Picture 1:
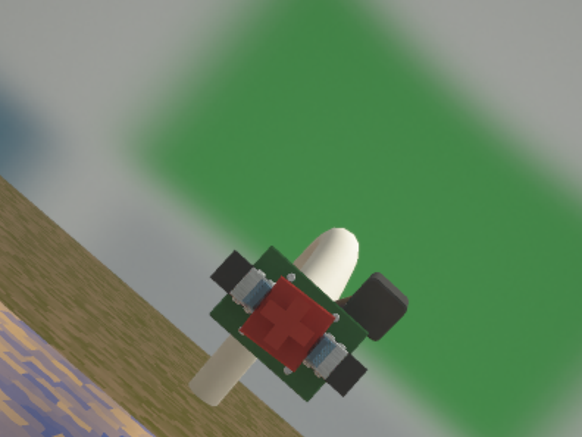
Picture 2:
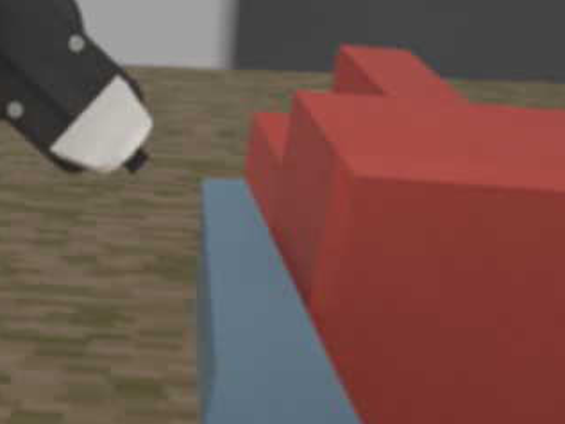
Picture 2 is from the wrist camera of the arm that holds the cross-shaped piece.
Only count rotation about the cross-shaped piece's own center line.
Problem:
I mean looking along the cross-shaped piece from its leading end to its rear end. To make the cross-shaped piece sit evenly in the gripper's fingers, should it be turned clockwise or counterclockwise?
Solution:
clockwise
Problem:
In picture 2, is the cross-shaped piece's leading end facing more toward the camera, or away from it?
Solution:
away
